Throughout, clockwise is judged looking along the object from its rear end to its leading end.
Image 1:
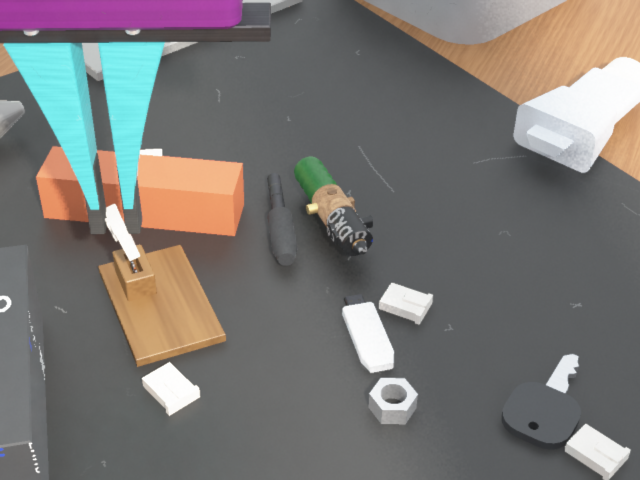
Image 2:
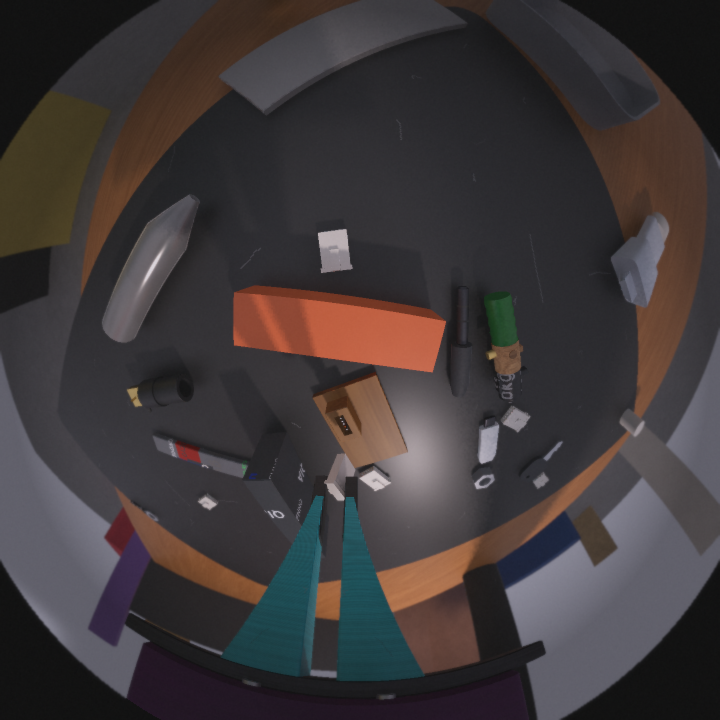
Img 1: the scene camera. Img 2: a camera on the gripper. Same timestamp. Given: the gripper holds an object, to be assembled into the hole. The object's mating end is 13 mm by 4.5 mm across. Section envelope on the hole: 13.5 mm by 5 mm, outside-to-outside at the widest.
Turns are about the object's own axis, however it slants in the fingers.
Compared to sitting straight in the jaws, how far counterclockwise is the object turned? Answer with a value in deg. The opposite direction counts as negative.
22
